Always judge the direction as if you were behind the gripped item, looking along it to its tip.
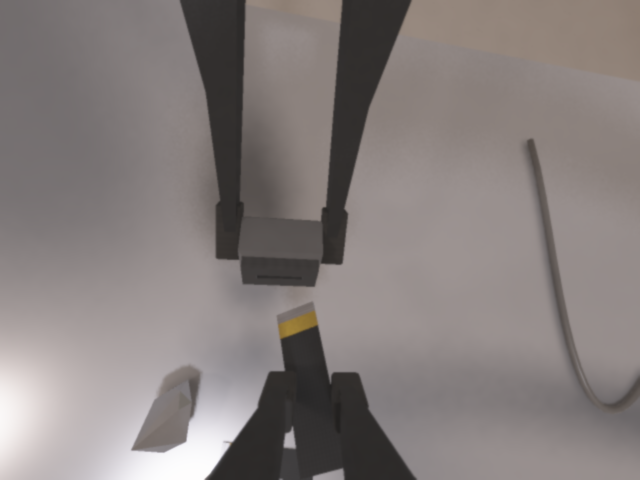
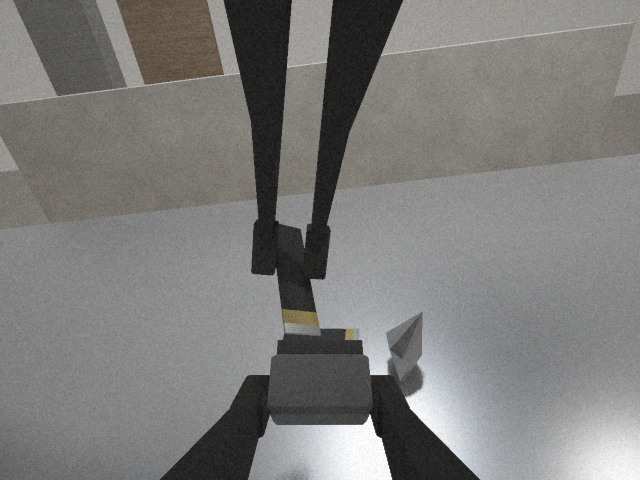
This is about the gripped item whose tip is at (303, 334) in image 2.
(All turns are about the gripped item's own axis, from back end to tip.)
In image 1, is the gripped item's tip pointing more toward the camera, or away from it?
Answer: away

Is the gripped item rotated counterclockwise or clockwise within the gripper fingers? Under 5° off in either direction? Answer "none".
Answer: counterclockwise

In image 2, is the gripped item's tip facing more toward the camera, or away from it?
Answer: toward
